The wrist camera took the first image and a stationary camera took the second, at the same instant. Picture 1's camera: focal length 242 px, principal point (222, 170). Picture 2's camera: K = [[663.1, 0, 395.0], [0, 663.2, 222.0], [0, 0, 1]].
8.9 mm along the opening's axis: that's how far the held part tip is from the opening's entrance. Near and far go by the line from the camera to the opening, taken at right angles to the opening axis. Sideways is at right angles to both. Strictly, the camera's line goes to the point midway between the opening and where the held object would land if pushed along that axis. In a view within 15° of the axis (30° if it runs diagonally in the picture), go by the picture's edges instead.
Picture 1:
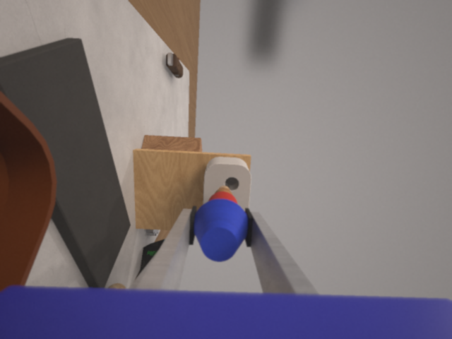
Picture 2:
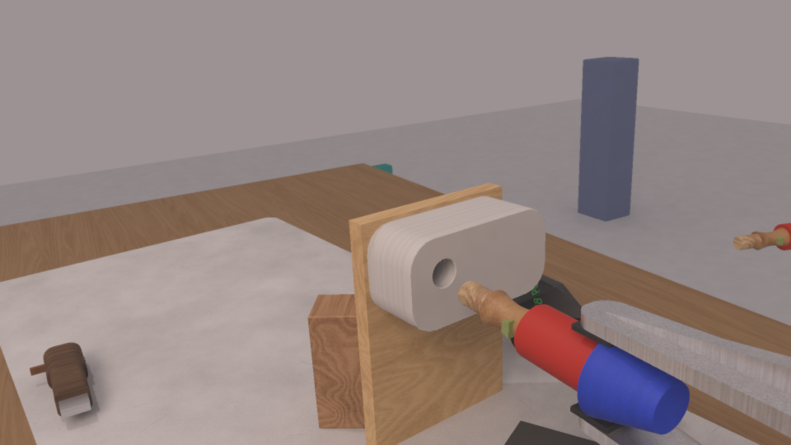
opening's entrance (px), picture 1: (231, 184)
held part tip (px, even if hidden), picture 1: (223, 191)
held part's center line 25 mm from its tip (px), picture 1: (223, 200)
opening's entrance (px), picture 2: (444, 273)
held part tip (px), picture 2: (468, 292)
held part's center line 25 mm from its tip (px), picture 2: (511, 317)
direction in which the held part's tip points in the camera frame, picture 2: [-0.53, -0.27, 0.81]
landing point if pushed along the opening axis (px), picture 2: (452, 285)
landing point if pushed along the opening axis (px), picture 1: (223, 188)

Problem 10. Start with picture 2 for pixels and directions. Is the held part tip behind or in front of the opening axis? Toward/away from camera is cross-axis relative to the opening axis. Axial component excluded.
behind

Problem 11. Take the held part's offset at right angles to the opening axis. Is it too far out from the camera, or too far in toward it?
Too far out from the camera, 7 mm.

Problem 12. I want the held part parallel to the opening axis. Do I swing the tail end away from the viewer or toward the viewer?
away

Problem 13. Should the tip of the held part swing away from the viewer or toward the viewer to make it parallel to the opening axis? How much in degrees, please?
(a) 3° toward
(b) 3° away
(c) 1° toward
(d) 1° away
a

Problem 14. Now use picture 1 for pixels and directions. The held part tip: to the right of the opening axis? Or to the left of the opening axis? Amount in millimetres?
left, 7 mm
